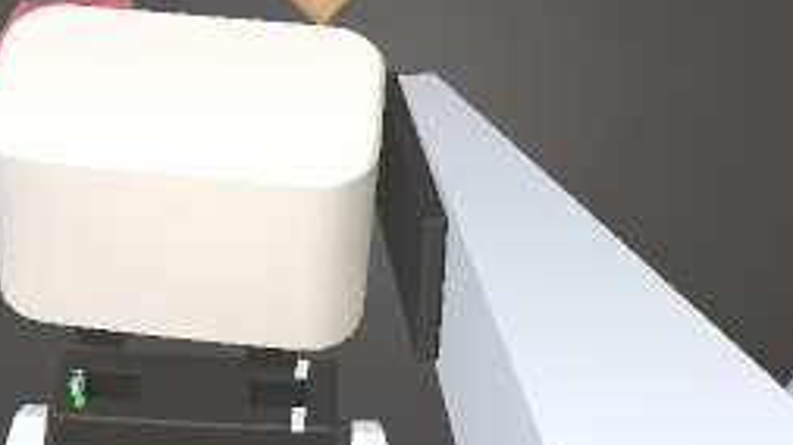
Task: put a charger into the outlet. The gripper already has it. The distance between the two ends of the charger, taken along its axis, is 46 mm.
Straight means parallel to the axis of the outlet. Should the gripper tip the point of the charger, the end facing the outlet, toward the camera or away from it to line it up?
Toward the camera
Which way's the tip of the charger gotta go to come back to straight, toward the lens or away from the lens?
Toward
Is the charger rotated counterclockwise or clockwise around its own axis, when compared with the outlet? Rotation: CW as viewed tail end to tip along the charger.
clockwise
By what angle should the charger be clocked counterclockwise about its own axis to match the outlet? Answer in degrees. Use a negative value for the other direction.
3
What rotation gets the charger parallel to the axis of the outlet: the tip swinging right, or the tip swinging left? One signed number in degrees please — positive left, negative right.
-2
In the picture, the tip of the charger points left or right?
left
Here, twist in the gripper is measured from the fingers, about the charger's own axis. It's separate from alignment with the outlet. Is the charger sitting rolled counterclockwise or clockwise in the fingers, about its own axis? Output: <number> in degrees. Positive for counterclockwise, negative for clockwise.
-9
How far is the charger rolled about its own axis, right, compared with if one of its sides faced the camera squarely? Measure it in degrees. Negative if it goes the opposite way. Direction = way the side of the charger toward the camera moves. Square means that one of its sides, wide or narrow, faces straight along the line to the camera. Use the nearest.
-9
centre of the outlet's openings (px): (195, 388)
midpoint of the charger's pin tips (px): (189, 347)
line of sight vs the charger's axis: 37°
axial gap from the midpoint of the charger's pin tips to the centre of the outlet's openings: 6.9 mm
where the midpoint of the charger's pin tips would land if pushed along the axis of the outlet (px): (191, 382)
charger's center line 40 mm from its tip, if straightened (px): (173, 103)
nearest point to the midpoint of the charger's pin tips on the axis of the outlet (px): (193, 352)
